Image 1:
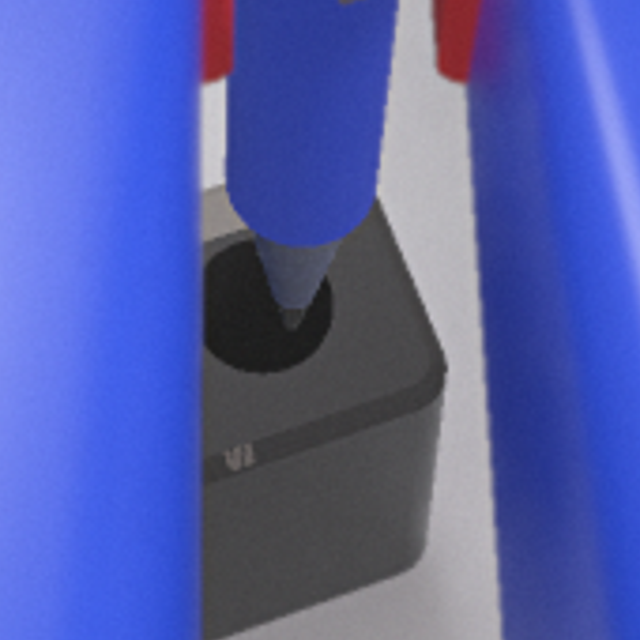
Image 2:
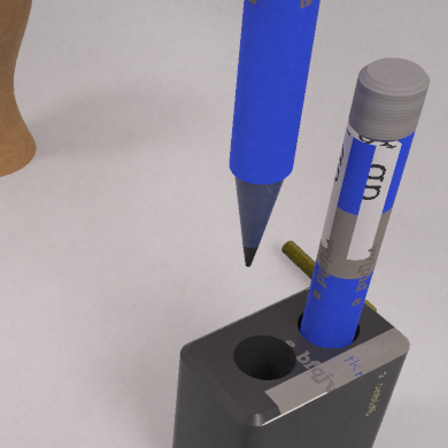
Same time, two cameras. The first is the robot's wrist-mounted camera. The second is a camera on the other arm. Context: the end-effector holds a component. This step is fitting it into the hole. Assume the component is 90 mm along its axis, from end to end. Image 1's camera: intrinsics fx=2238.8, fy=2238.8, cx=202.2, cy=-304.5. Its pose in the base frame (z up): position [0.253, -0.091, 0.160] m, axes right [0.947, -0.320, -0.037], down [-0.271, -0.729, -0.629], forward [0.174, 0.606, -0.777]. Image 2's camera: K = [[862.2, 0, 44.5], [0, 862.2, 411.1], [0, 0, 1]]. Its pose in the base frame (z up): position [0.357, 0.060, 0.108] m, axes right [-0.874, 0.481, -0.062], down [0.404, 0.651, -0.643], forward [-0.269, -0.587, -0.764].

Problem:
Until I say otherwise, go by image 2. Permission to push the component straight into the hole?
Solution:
Not yet. Swing the component's top 3 degrees further from the camera, pivoting on its lower end. Move the component 5.6 mm to the right and 6.5 mm nearer to the camera. Then push it straight in.
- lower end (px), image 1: (291, 323)
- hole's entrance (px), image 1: (262, 304)
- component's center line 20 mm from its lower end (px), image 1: (300, 186)
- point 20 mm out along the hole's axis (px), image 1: (257, 189)
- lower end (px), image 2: (248, 265)
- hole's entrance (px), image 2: (264, 357)
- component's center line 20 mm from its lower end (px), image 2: (260, 170)
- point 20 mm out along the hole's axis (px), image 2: (280, 273)
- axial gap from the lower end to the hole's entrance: 15.5 mm
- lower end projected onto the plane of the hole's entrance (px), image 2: (238, 328)
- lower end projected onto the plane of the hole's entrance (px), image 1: (292, 406)

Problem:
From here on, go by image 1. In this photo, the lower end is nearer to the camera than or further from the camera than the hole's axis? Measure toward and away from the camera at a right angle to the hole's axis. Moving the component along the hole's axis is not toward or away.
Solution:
nearer
